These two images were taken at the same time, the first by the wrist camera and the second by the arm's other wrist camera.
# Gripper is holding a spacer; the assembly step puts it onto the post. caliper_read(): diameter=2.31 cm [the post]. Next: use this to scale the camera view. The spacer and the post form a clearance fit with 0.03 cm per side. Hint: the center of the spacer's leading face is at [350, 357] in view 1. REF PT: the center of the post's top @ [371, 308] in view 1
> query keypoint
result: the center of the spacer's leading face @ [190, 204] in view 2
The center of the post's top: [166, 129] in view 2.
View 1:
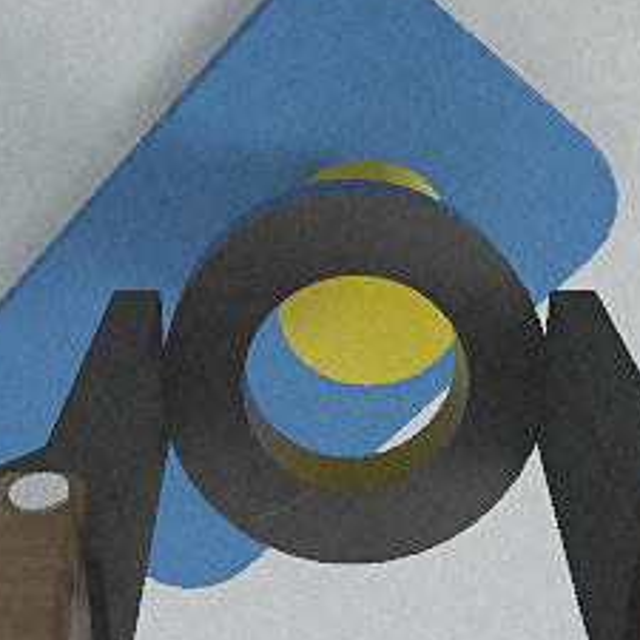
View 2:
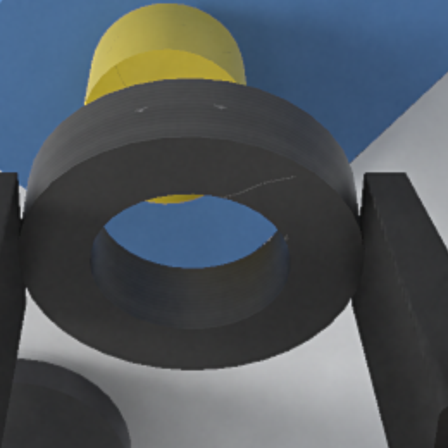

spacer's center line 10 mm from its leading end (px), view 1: [355, 385]
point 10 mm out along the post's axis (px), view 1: [375, 352]
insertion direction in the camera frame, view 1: [-0.02, -0.50, 0.86]
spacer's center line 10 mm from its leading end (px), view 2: [189, 264]
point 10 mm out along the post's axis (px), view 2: [165, 161]
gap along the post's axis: 1.58 cm
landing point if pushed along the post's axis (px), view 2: [189, 149]
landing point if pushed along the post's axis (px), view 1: [345, 287]
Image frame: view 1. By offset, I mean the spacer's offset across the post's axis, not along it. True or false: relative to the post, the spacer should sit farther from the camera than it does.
True
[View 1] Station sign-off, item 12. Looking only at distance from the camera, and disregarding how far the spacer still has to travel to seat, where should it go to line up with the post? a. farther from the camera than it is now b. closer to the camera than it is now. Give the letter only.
a
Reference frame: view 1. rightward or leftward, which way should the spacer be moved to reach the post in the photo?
rightward
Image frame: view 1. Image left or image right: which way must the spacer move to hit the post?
Image right
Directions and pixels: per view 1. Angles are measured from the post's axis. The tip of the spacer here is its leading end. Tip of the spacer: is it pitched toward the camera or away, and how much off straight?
Away, 16°
